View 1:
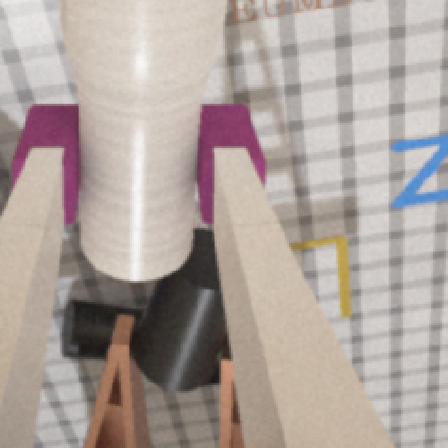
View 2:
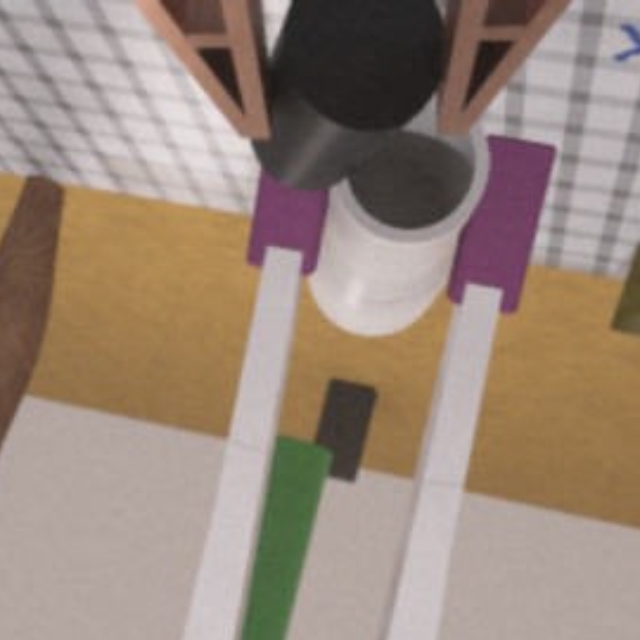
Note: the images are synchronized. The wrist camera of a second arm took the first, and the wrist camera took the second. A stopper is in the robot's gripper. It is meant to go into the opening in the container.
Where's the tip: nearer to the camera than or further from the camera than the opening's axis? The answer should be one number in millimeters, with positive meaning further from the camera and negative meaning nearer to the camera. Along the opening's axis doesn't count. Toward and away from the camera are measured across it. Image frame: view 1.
1.2
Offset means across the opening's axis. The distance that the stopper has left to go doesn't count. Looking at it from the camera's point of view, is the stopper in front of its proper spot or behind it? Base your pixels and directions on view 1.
behind
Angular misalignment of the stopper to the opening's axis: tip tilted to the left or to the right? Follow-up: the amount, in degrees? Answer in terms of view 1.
12° right
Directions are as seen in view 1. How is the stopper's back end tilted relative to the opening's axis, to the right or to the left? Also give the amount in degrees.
12° left
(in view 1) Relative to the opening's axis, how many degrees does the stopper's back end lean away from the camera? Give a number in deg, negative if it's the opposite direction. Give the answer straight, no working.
2
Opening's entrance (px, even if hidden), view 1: [136, 238]
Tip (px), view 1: [209, 258]
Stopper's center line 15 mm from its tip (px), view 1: [188, 313]
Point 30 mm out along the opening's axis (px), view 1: [133, 355]
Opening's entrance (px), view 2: [410, 162]
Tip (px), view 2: [307, 129]
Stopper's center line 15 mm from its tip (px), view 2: [337, 86]
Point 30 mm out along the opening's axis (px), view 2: [440, 76]
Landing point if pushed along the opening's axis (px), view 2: [307, 141]
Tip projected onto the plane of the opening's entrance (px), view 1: [210, 238]
